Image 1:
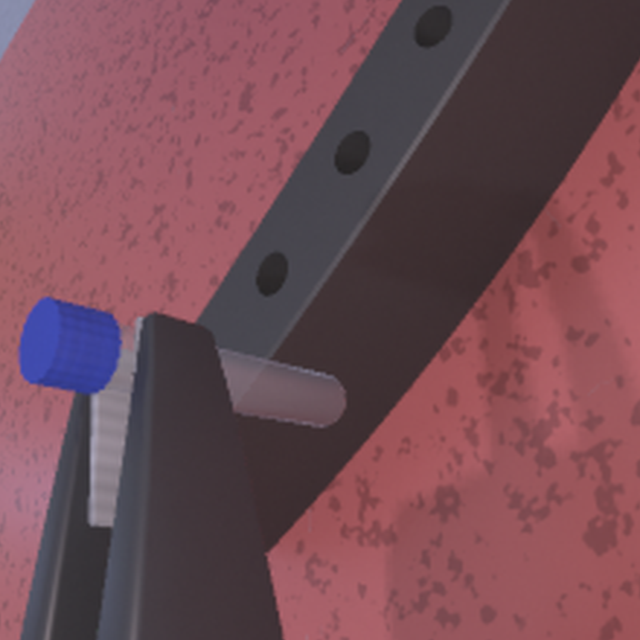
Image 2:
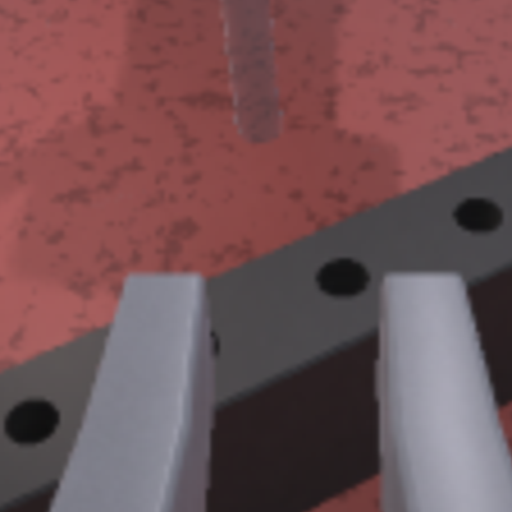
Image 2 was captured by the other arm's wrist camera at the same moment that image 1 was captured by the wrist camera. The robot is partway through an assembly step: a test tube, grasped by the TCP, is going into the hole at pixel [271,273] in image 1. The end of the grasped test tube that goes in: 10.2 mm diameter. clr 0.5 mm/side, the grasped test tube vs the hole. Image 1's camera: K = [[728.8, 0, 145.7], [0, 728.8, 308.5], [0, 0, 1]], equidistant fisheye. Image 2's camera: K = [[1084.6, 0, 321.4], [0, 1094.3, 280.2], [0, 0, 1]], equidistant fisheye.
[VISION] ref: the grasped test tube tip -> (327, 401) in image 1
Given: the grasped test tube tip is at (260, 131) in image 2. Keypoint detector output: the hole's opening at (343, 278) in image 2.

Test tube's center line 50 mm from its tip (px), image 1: (114, 356)
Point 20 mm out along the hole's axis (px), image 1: (207, 249)
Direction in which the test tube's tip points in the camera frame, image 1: [0.81, 0.22, 0.55]
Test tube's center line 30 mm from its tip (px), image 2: (246, 19)
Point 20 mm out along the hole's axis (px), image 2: (341, 207)
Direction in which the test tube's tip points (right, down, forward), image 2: [0.06, 0.72, 0.70]
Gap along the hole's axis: 0.7 cm
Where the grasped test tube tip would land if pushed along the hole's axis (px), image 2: (262, 155)
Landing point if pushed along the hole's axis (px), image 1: (350, 407)

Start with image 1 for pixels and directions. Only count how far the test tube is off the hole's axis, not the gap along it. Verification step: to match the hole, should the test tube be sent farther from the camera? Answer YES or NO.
YES

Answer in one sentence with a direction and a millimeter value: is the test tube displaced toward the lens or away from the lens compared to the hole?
It is displaced 38 mm toward the lens.

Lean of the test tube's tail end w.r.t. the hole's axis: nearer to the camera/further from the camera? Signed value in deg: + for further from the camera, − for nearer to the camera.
-3

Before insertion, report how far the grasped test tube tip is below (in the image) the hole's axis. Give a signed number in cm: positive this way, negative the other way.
2.2

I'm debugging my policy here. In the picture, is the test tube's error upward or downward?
Downward
